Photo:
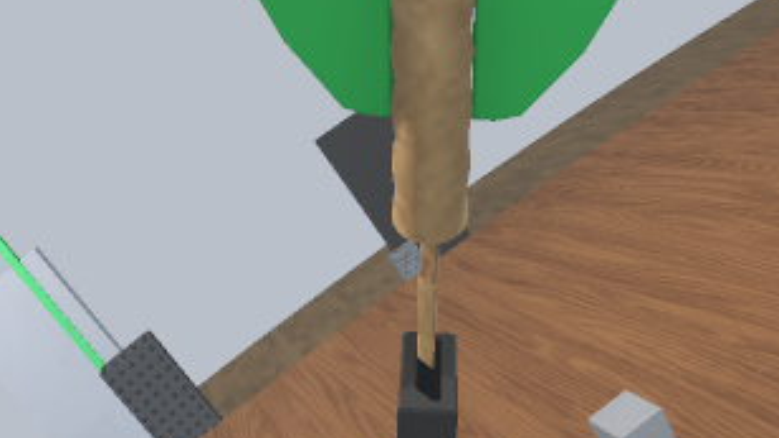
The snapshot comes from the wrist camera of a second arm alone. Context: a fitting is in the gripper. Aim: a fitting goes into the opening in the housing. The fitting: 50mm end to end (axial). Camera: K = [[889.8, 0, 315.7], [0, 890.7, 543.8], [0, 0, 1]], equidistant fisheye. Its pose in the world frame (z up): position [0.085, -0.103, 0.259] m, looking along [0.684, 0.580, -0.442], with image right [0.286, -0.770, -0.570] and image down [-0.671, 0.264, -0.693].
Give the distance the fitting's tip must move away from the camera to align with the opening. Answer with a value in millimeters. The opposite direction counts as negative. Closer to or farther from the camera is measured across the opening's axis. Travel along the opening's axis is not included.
-6
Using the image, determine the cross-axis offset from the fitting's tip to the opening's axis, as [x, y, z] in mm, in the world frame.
[-6.3, -1.2, -0.8]
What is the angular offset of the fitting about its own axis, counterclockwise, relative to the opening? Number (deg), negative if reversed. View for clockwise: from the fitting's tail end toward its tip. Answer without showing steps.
-2
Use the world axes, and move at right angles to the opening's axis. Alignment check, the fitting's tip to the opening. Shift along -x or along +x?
-x
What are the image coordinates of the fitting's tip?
(427, 341)
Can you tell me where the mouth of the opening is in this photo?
(428, 368)
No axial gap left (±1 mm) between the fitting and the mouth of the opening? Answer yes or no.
Yes
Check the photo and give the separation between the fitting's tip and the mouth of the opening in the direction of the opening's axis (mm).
0
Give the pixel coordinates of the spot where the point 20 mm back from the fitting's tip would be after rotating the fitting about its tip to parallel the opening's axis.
(430, 202)
